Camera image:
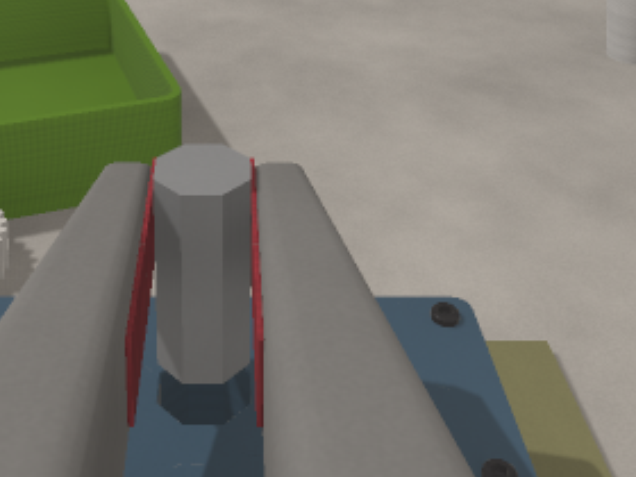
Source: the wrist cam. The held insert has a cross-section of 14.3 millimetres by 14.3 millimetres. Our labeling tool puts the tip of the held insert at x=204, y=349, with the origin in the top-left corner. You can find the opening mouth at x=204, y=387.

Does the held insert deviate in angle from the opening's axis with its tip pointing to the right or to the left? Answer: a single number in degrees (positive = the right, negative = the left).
0

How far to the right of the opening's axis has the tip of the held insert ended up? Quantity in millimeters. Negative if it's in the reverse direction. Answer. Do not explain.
0.0

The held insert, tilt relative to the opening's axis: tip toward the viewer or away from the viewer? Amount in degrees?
0°

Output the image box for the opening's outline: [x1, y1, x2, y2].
[158, 354, 250, 423]

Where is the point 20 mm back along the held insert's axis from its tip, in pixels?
x=203, y=238

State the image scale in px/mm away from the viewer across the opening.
4.8

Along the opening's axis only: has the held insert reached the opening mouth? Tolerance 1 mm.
No

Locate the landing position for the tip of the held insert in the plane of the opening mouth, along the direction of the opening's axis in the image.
x=204, y=387

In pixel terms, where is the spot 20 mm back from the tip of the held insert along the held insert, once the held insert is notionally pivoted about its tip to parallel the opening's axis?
x=203, y=238
